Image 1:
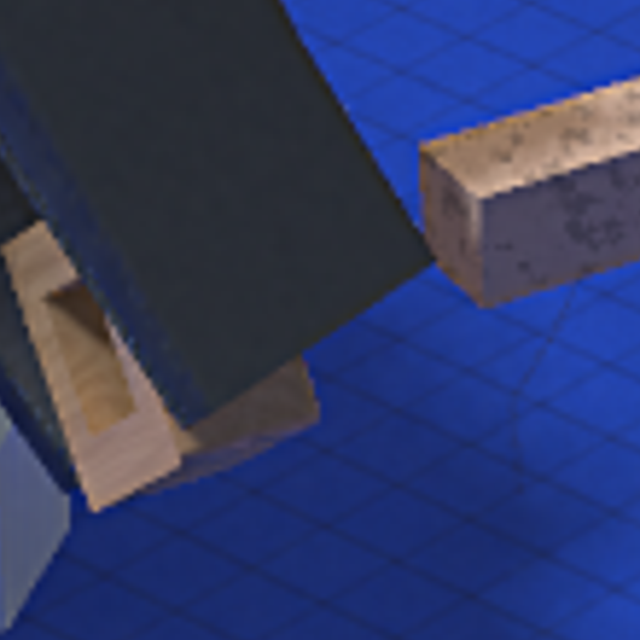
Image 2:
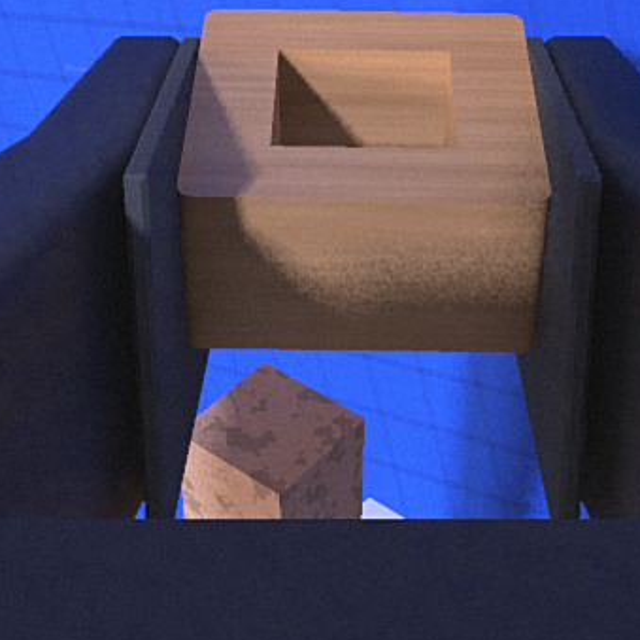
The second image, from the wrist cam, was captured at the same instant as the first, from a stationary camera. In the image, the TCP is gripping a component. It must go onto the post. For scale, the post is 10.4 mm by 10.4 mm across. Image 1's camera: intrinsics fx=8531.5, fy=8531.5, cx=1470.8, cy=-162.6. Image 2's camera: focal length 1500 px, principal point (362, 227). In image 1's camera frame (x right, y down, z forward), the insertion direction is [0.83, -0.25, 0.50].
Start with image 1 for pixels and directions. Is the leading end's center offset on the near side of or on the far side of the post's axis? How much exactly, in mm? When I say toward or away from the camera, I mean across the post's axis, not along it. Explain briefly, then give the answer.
Image 1: leading end at (232, 310), post at (450, 227)
Image 2: leading end at (360, 245), post at (271, 425)
Let g be the gap along the axis, d the offset away from image 1's camera, and s the offset downward in image 1
s ≈ 1.2 mm
In image 1 it looks 18.7 mm out along the axis: 0.92 g + 0.39 d = 18.7
In image 2 it looks 6.7 mm across the axis (right is positive): 0.99 d + 0.15 s = 6.7
Solving: g = 17.5 mm, d = 6.6 mm
=> 6.6 mm to the far side

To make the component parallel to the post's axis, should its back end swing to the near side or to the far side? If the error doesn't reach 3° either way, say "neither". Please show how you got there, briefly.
Leading end at (232, 310)
10 mm back along its center line: (119, 345)
If it were straight, that would be at (119, 345)
The difference has a component of 0.0 px to the near side
At about 4.43 px/mm, that's 0.0 / 4.43 = 0.0 mm
Its back end leans asin(0.0 / 10) = 0° that way
=> neither
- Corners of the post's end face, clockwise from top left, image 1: (417, 144), (478, 198), (484, 309), (423, 255)
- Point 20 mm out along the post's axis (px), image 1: (228, 295)
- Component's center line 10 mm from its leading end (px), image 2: (363, 129)
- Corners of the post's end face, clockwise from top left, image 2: (177, 432), (264, 361), (364, 418), (279, 495)
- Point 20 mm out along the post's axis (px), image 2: (266, 221)
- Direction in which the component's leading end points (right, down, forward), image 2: [-0.02, 0.79, 0.61]
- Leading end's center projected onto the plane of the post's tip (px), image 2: (356, 420)
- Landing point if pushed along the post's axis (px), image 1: (425, 250)

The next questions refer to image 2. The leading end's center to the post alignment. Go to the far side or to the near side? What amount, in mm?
0.4 mm to the near side
